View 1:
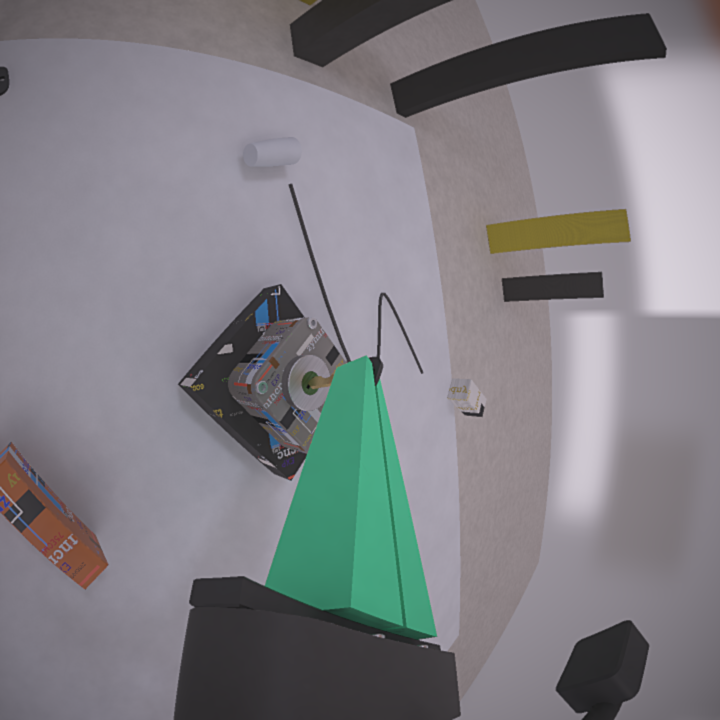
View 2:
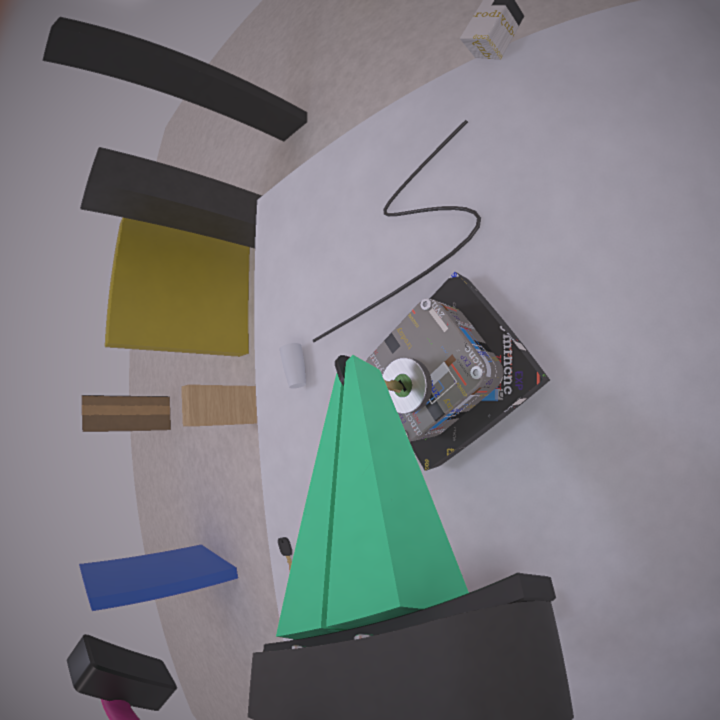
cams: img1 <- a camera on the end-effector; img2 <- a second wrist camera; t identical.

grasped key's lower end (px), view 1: (309, 383)
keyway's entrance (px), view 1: (310, 383)
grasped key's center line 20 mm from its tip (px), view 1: (339, 378)
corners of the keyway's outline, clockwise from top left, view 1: (313, 376), (315, 379), (308, 389), (306, 387)
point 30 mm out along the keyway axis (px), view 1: (351, 386)
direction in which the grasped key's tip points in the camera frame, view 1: [-0.84, 0.14, 0.52]
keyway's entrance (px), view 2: (402, 385)
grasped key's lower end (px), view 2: (401, 387)
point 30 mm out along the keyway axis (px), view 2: (366, 385)
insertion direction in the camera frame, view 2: [0.68, 0.04, 0.73]
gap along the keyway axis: 0.4 mm
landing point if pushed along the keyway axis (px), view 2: (402, 387)
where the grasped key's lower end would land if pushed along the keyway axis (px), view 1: (309, 383)
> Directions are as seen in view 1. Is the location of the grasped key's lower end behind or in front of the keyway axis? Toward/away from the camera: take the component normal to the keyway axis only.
in front
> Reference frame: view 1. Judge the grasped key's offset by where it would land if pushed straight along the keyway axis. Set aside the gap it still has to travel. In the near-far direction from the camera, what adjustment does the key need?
Move it farther from the camera.
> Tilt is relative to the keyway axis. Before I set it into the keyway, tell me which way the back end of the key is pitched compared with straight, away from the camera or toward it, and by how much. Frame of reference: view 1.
Away from the camera by 9°
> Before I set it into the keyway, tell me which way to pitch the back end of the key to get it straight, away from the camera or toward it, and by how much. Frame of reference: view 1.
Toward the camera by 9°
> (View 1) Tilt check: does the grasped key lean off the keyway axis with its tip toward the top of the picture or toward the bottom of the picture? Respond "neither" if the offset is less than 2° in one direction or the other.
down
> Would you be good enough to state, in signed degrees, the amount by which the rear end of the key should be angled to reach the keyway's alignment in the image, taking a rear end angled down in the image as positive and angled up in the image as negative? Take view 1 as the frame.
+11°
